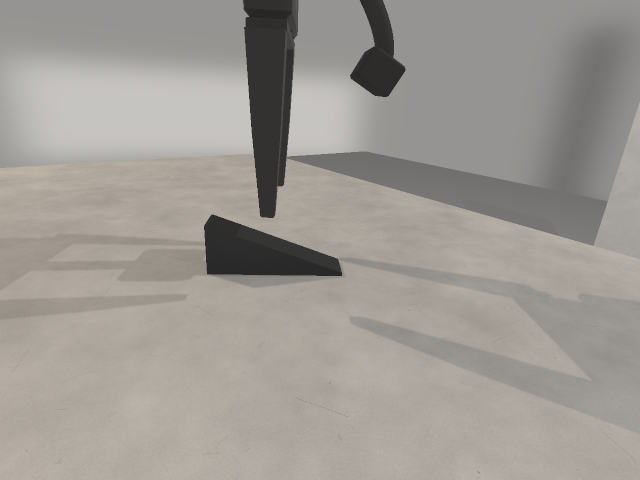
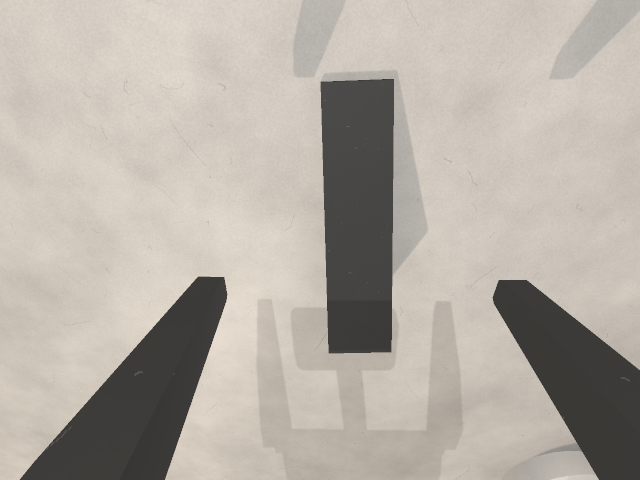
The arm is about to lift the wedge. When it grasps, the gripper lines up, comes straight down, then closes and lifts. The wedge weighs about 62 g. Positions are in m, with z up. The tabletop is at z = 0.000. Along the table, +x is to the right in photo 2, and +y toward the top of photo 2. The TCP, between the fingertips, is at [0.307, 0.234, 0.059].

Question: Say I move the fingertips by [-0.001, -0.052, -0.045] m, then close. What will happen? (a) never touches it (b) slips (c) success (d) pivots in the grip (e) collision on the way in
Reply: c
